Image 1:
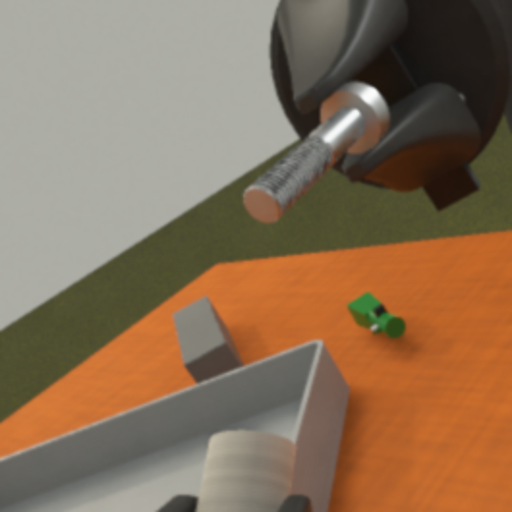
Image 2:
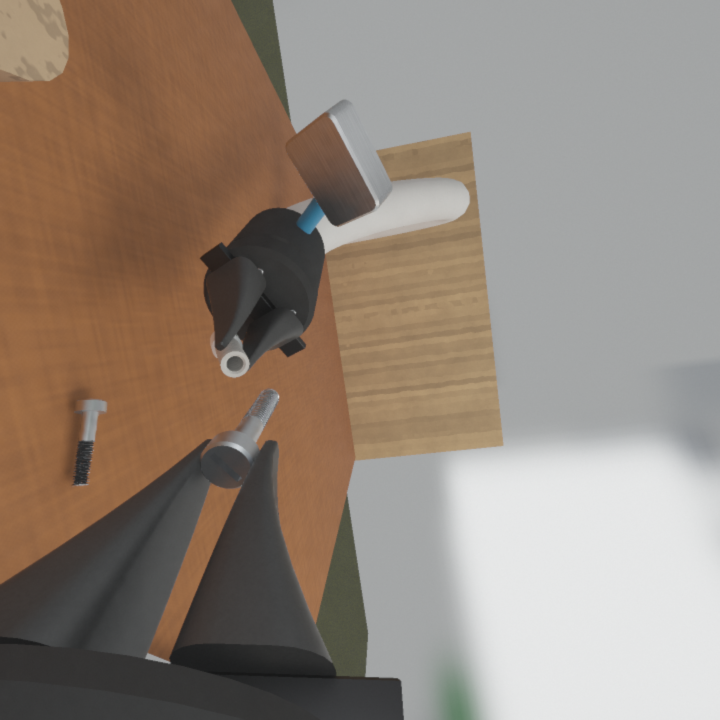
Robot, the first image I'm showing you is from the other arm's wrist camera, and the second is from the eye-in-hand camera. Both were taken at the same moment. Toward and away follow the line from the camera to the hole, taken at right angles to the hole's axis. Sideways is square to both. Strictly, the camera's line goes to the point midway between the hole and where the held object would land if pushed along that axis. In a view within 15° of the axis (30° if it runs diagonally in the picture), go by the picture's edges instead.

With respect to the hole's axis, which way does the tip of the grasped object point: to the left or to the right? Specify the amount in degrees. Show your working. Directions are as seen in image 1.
Tip at [260, 205]
30 mm back along its center line: [330, 141]
If it were straight, that would be at [282, 93]
The difference has a component of 56.8 px to the right
At about 4.82 px/mm, that's 56.8 / 4.82 = 11.8 mm
Its tail end leans asin(11.8 / 30) = 23° that way, so its tip points to the left
Answer: Left, 23°
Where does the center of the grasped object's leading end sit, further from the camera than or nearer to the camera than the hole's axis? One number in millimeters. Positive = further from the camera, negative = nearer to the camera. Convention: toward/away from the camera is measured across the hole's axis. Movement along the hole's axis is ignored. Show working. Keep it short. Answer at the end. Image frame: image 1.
Image 1: tip at [260, 205], hole at [253, 444]
Image 2: tip at [269, 397], hole at [235, 364]
Let g be the gap along the axis, d the offset away from image 1's camera, and s the offset to the right in image 1
s ≈ -5.7 mm
In image 1 it looks 44.4 mm out along the axis: 0.95 g - 0.3 d - 0.01 s = 44.4
In image 2 it looks 6.8 mm across the axis (right is positive): -0.77 d - 0.63 s = 6.8
Solving: g = 45.4 mm, d = -4.2 mm
Answer: -4.2
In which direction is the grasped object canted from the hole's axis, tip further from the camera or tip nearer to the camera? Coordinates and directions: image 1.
Nearer
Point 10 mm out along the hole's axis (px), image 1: [262, 388]
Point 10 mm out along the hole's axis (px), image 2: [238, 371]
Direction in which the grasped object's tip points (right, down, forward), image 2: [0.03, -0.30, 0.95]
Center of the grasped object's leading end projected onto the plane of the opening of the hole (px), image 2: [249, 362]
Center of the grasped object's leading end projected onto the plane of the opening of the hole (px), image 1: [218, 432]
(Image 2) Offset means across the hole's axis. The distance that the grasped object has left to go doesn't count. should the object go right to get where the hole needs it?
no
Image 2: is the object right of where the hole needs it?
yes
